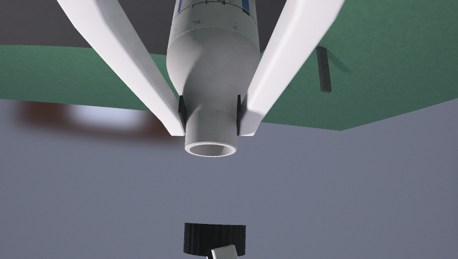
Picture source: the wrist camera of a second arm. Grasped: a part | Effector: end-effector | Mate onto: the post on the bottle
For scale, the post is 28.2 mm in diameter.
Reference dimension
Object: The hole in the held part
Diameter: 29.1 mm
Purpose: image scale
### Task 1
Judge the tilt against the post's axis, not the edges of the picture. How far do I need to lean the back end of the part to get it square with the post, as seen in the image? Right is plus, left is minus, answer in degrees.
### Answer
2°
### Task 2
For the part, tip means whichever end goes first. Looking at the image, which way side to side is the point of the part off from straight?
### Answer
Right
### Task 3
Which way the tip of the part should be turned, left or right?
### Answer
It should be turned to the left.
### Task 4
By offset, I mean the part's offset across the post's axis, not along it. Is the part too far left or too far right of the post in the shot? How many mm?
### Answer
Right, 2.9 mm
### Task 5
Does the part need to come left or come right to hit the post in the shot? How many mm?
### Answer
Left, 2.9 mm
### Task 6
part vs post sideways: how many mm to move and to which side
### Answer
2.9 mm, left
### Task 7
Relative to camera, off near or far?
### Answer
Far
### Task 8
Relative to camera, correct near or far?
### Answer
Near
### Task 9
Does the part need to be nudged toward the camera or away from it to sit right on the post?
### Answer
Toward it
